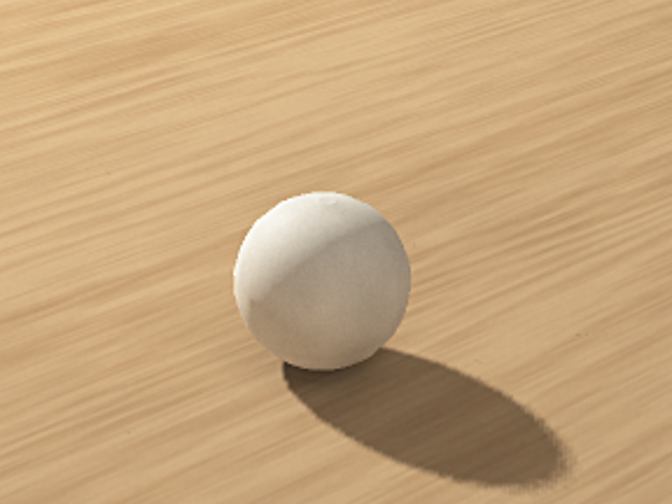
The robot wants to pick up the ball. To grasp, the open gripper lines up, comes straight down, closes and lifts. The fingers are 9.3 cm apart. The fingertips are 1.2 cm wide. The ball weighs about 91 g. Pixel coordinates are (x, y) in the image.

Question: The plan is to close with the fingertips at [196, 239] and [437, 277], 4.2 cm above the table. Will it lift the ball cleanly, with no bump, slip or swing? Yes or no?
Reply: Yes
